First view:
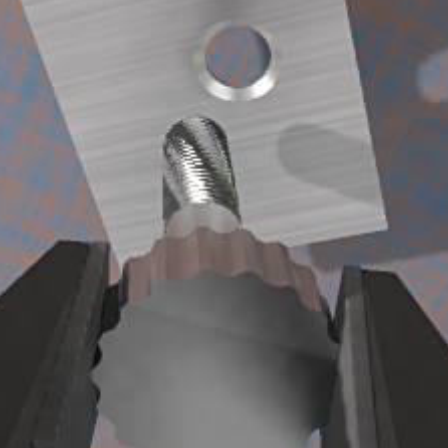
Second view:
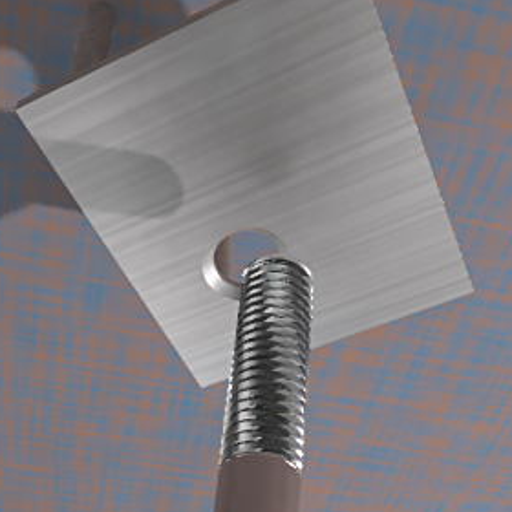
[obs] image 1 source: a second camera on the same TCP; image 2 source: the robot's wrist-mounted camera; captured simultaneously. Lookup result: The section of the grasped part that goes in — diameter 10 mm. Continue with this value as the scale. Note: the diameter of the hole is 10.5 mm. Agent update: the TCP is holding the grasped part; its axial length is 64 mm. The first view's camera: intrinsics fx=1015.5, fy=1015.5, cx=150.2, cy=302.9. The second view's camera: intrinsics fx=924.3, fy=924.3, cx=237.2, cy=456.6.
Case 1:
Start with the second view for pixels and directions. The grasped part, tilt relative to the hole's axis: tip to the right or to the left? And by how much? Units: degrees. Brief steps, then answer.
Tip at (278, 279)
30 mm back along its center line: (261, 460)
If it were straight, that would be at (285, 436)
The difference has a component of 24.5 px to the left
At about 8.66 px/mm, that's 24.5 / 8.66 = 2.8 mm
Its back end leans asin(2.8 / 30) = 5° that way, so its tip points to the right
=> 5° right

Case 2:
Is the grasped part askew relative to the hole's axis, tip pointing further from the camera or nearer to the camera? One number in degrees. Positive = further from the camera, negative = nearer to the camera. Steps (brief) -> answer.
If it were straight, the grasped part would be seen about 36° from end-on
It's seen about 44° from end-on
Its back end leans 44 - 36 = 8° further from the camera, so its tip points nearer to the camera
=> -8

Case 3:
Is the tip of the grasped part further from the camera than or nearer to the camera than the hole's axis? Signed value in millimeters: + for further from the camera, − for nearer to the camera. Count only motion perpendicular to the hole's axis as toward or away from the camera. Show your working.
The second view: tip at (278, 279), hole at (247, 265)
The first view: tip at (194, 145), hole at (237, 60)
Let g be the gap along the axis, d the offset away from the second view's camera, and s the offset to the right in the second view
s ≈ 4.4 mm
In the second view it looks 2.0 mm out along the axis: 0.57 g + 0.82 d - 0.02 s = 2.0
In the first view it looks 12.9 mm out along the axis: 0.39 g - 0.92 d - 0.05 s = 12.9
Solving: g = 15.0 mm, d = -7.9 mm
=> -7.9
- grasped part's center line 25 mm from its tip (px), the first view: (201, 214)
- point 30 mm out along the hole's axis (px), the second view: (247, 398)
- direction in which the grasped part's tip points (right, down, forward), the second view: [0.09, -0.82, 0.57]
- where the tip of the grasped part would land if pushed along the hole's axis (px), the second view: (275, 219)
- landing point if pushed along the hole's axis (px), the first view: (202, 102)
